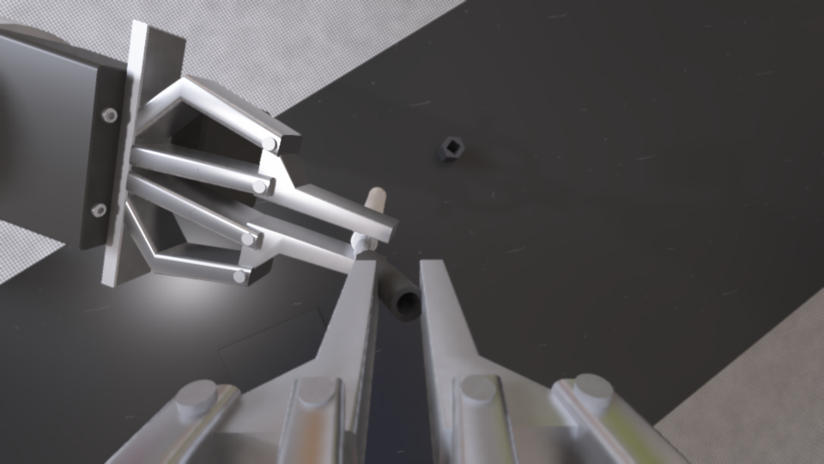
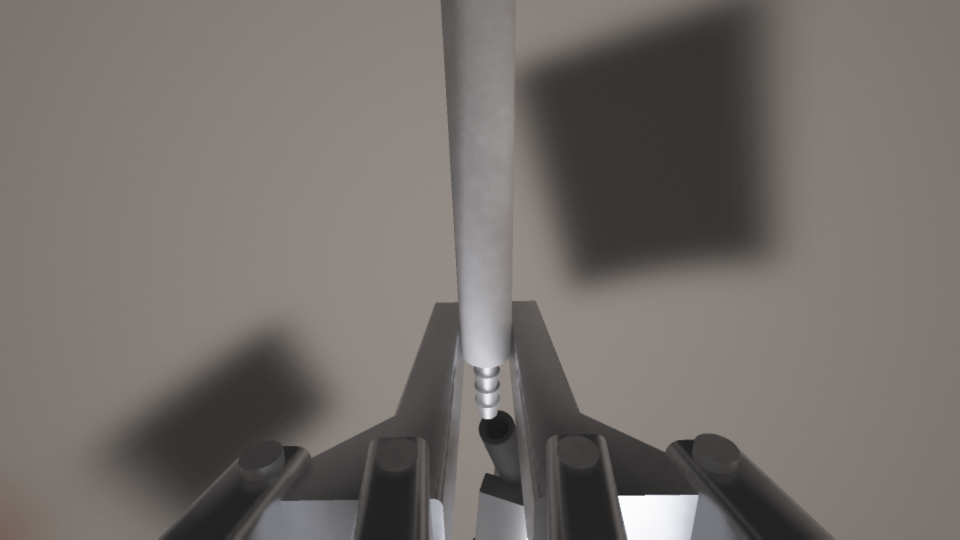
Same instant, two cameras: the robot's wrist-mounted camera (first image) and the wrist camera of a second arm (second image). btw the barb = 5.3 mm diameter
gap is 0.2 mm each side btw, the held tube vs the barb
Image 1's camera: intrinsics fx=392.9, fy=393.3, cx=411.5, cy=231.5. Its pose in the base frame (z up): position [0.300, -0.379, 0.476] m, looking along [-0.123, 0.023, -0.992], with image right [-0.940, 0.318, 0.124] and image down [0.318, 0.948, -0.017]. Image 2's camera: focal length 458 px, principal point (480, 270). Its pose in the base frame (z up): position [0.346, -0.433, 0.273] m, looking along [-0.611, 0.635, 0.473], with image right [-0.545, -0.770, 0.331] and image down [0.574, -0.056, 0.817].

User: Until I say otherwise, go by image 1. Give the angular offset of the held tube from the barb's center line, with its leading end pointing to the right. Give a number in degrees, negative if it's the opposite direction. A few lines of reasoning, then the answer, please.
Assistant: Leading end at (367, 262)
30 mm back along its center line: (398, 294)
If it were straight, that would be at (358, 307)
The difference has a component of 36.5 px to the right
At about 4.2 px/mm, that's 36.5 / 4.2 = 8.7 mm
Its back end leans asin(8.7 / 30) = 17° that way, so its leading end points to the left
=> -17

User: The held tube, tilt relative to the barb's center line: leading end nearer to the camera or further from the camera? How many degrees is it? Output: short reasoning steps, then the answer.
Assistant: Leading end at (367, 262)
30 mm back along its center line: (398, 294)
If it were straight, that would be at (358, 307)
The difference has a component of 18.8 px nearer to the camera
At about 3.85 px/mm, that's 18.8 / 3.85 = 4.9 mm
Its back end leans asin(4.9 / 30) = 9° that way, so its leading end points further from the camera
=> further, 9°

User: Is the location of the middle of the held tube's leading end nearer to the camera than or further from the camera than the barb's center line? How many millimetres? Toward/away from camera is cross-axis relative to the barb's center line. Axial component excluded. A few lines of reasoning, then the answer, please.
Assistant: Image 1: leading end at (367, 262), barb at (360, 257)
Image 2: leading end at (496, 426), barb at (487, 411)
Let g be the gap along the axis, d the offset away from image 1's camera, and s the offset to the right in image 1
s ≈ 2.8 mm
In image 1 it looks 1.1 mm out along the axis: 0.35 g + 0.94 d - 0.03 s = 1.1
In image 2 it looks 3.4 mm out along the axis: 0.68 g - 0.04 d - 0.73 s = 3.4
Solving: g = 7.9 mm, d = -1.7 mm
=> nearer, 1.7 mm
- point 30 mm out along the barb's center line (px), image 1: (348, 296)
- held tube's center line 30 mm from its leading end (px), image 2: (515, 473)
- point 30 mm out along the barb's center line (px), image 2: (489, 498)
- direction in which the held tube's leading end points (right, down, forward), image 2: [-0.20, -0.67, -0.71]
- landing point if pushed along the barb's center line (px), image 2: (496, 401)
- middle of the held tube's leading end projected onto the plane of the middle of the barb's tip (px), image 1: (369, 254)
